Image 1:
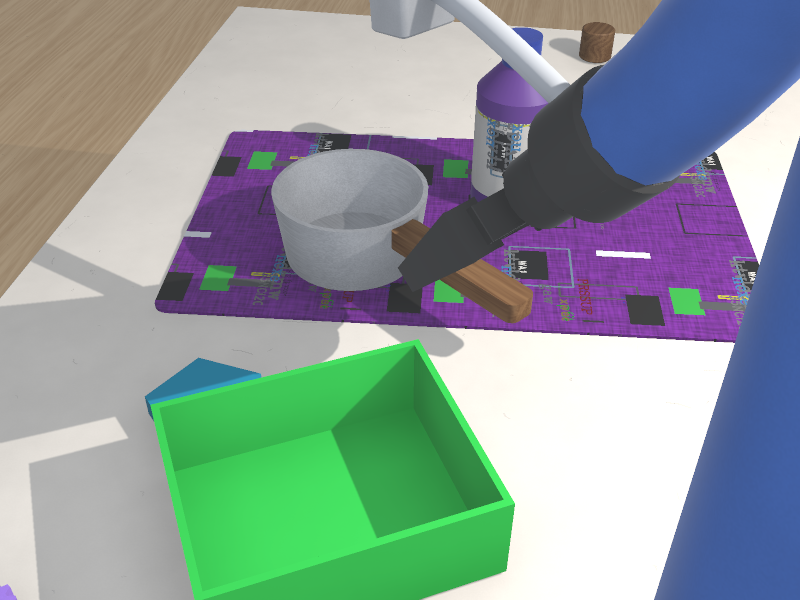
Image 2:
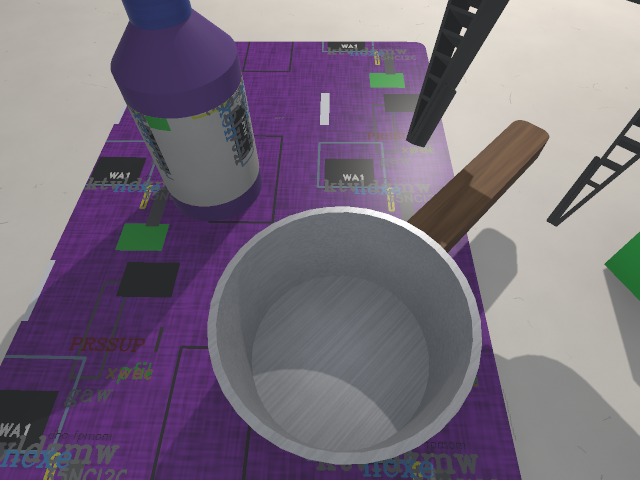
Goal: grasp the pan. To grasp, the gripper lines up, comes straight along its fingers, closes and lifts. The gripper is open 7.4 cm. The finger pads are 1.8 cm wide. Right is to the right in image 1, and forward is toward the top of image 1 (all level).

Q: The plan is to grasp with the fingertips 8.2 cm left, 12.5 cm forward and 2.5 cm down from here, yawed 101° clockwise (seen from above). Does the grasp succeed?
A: Yes.
